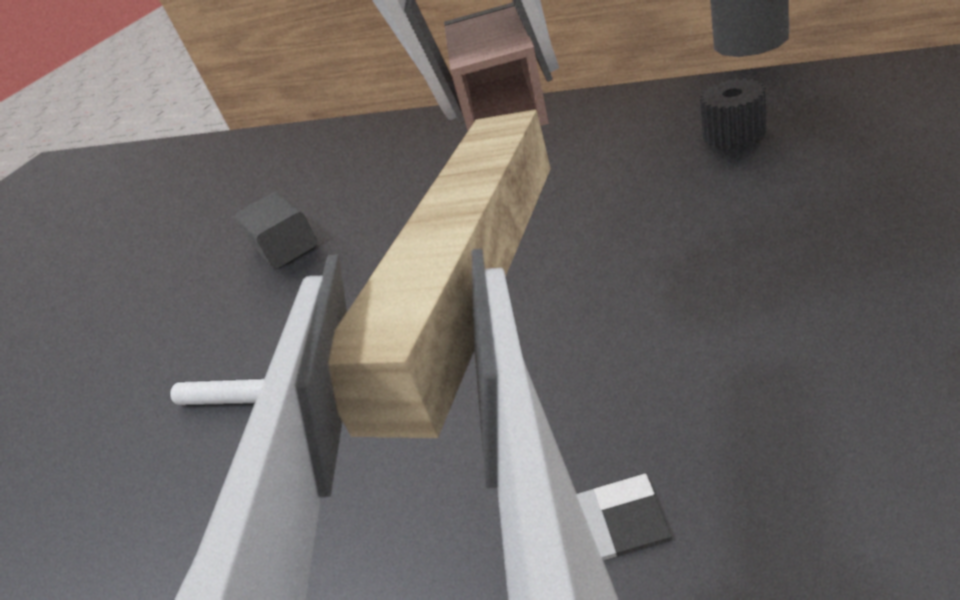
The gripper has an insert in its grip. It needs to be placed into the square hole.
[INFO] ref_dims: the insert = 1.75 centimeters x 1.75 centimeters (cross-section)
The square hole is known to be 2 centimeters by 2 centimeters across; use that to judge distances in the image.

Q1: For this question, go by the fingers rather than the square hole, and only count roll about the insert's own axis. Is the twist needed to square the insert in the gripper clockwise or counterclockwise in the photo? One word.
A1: clockwise
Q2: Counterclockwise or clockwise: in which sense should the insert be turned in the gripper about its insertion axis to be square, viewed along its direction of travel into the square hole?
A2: Clockwise
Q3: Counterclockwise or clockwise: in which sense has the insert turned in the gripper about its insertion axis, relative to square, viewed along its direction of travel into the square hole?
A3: Counterclockwise
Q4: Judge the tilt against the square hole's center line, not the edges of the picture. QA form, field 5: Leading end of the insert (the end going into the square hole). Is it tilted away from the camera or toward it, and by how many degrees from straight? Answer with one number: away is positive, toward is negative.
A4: 6.9°
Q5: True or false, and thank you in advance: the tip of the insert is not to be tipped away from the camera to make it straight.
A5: True
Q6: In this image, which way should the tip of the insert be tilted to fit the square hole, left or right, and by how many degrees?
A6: Left, 19.3 degrees
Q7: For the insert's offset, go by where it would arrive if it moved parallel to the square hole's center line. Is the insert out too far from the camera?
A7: Yes
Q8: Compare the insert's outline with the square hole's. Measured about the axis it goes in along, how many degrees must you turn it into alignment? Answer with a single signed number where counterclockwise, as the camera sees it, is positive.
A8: -2.6 degrees
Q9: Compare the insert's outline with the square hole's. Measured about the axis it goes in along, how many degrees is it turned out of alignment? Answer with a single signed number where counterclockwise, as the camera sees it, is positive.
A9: +2.6 degrees
